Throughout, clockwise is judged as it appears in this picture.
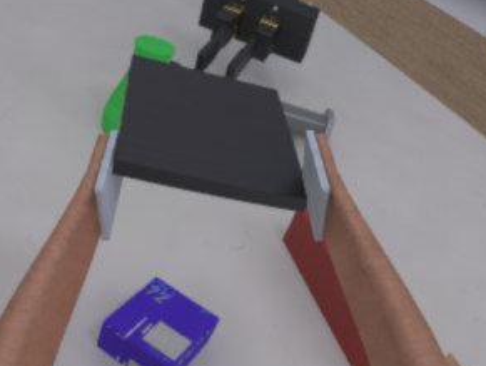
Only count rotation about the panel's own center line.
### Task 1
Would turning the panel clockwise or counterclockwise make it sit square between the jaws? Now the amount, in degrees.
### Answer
Counterclockwise, 17 degrees
